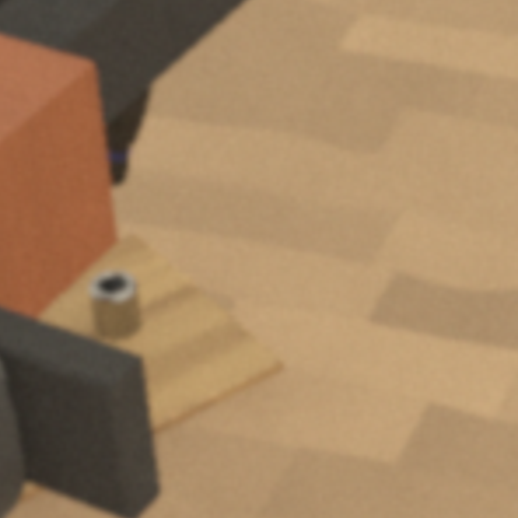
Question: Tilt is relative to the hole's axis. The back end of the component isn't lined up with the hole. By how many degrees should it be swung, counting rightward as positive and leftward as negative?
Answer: -12°

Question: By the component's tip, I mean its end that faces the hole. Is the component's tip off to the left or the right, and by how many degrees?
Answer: The left, 12°

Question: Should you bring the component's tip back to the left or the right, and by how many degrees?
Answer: The right, 12°

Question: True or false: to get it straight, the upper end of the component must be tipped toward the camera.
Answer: True

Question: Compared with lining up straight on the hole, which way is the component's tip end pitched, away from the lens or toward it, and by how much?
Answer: Toward the lens, 10°

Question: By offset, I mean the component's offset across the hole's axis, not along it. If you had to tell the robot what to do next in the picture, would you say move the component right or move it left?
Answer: I'd say move it left.

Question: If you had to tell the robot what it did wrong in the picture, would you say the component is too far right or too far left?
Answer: I'd say it's too far right.

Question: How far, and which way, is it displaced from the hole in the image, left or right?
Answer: 2.2 mm right

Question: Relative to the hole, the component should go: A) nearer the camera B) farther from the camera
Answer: A

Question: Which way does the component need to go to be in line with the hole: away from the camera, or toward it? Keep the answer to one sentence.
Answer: It needs to go toward the camera.

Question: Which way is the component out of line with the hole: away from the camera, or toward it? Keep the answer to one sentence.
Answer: It is out of line away from the camera.
